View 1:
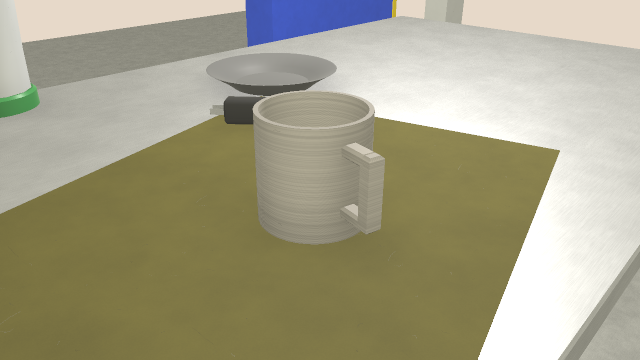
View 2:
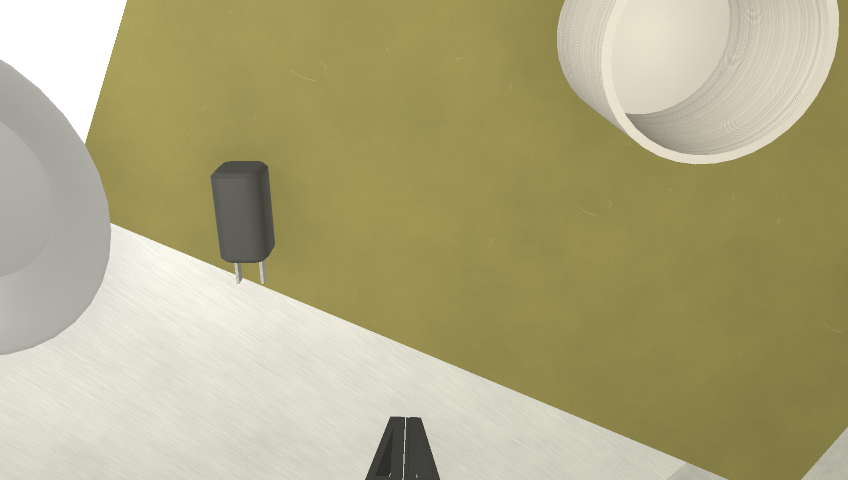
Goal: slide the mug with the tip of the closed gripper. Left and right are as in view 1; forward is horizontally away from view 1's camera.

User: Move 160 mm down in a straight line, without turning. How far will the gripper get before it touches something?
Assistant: All the way
